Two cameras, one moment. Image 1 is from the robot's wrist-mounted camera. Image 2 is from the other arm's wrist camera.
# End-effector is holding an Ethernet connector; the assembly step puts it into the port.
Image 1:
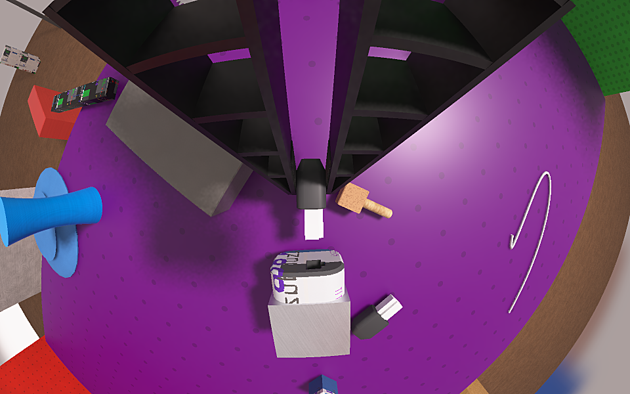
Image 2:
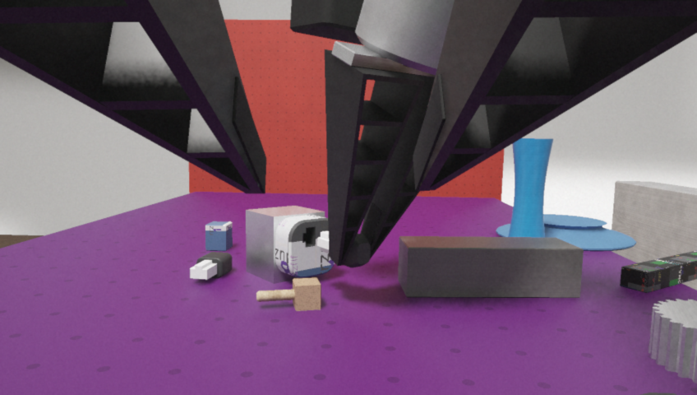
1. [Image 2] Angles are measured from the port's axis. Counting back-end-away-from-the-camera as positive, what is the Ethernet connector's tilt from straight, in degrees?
-2 degrees
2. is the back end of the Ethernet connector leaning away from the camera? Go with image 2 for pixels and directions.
no
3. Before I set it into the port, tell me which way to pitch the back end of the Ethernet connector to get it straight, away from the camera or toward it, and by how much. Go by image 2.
Away from the camera by 2°
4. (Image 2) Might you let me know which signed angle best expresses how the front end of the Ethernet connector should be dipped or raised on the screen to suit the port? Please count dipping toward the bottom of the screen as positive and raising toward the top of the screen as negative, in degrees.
+2°
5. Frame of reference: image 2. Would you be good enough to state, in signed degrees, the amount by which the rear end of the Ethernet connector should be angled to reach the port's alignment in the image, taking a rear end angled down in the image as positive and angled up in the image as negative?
-2°
